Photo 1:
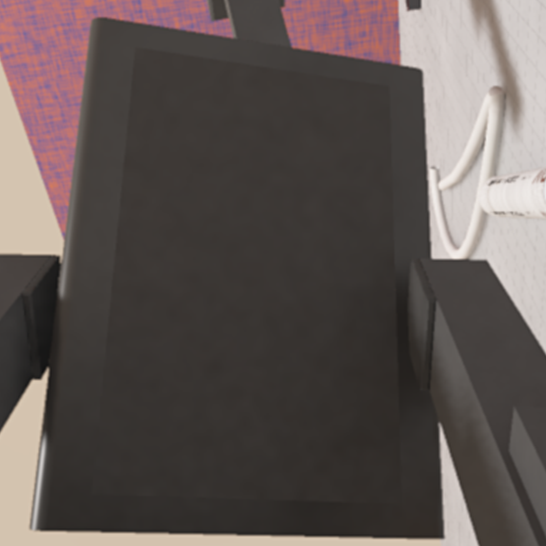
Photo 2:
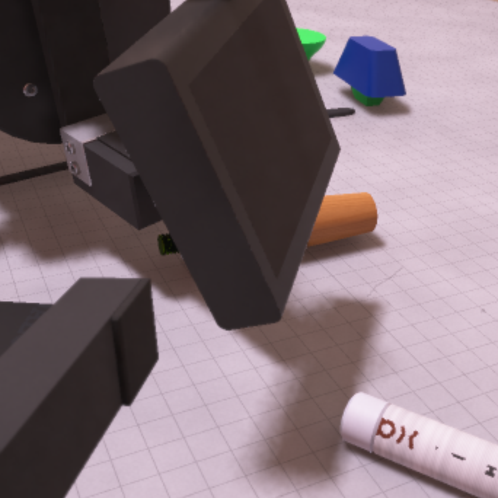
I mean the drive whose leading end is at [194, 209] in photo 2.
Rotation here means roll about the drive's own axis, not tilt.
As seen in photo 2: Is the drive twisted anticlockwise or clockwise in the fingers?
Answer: anticlockwise
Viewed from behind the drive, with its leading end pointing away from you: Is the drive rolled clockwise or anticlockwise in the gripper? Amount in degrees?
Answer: clockwise, 18°
